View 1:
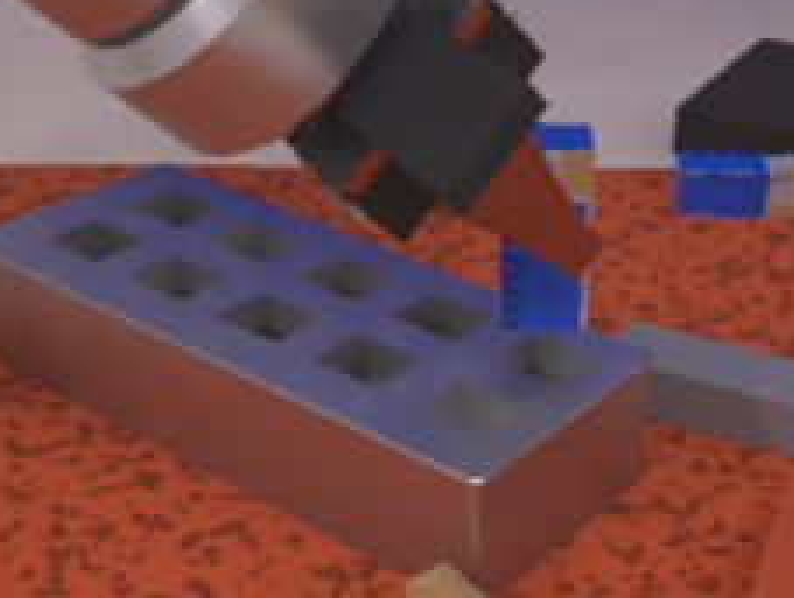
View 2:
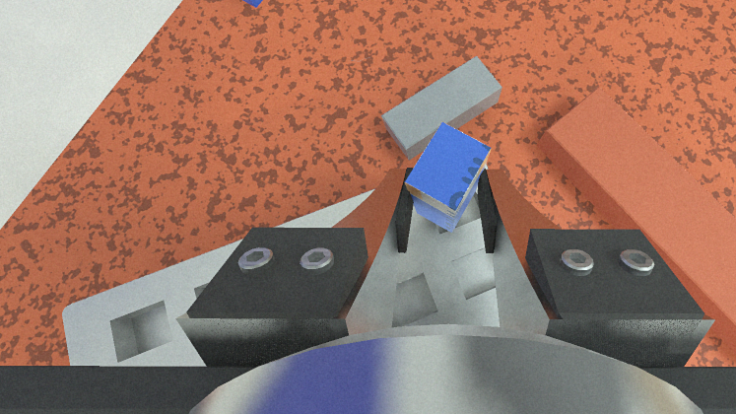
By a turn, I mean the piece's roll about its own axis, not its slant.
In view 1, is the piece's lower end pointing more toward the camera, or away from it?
away

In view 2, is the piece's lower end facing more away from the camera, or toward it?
away

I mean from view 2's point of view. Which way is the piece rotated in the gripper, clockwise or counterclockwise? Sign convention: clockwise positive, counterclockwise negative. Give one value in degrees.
29

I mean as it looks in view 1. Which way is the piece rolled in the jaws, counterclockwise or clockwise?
clockwise
